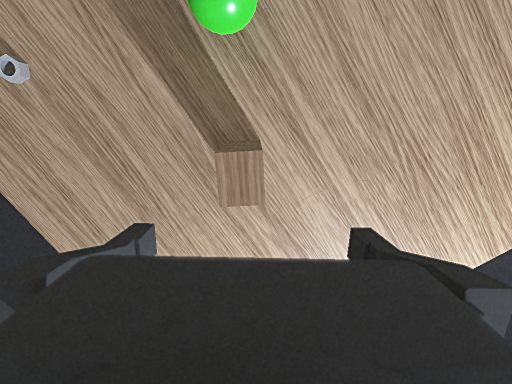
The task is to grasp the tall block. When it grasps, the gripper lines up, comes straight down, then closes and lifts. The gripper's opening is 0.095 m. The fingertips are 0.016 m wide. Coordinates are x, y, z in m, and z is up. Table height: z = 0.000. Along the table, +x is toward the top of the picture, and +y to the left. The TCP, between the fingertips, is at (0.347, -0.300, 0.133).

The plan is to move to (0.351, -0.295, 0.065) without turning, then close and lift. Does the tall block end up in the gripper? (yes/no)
yes

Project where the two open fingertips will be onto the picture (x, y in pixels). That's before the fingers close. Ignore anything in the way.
(182, 193) and (310, 196)

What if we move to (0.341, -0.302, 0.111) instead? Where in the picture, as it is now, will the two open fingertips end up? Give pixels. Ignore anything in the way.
(174, 231) and (337, 234)

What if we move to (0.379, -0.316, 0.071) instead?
(207, 156) and (344, 159)

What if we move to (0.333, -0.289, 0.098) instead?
(161, 233) and (310, 236)

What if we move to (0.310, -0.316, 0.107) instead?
(202, 274) and (353, 277)
